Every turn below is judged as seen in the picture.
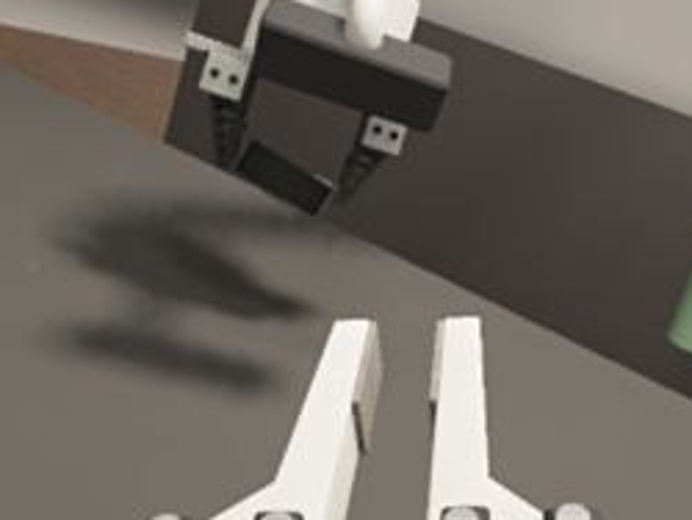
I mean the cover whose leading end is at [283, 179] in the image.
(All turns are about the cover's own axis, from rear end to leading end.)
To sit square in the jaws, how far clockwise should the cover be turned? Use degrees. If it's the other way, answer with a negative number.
-15
